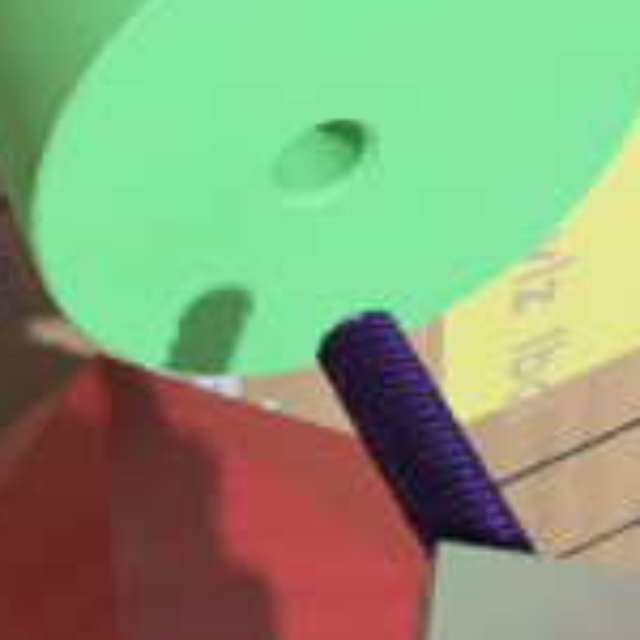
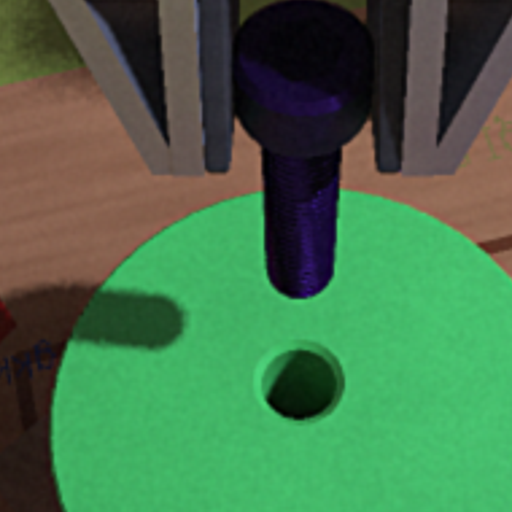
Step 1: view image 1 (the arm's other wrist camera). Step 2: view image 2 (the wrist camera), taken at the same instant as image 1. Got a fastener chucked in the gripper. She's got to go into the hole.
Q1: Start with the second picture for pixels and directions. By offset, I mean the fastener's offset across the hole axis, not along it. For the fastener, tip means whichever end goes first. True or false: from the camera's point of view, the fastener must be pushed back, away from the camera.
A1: False
